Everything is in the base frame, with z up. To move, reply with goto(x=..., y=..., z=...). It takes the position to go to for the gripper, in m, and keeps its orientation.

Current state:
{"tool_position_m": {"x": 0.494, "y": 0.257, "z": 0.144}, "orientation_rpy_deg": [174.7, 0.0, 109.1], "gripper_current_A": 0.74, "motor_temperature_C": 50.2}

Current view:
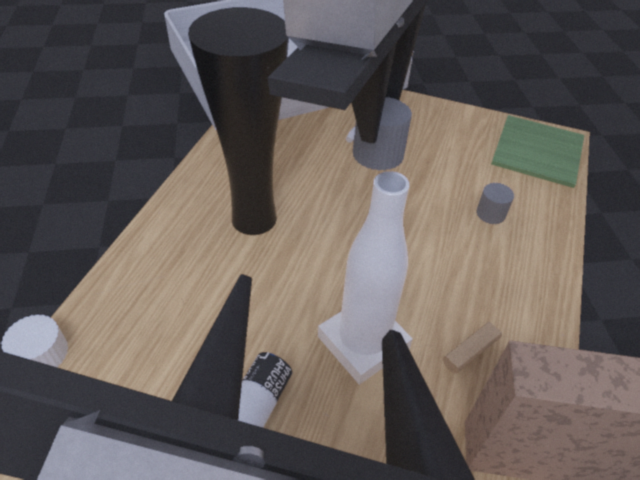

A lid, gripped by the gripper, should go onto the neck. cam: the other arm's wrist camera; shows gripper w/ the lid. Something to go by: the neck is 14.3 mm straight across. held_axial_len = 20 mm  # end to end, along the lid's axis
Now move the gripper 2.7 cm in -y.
goto(x=0.494, y=0.230, z=0.144)

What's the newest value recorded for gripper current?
0.74 A
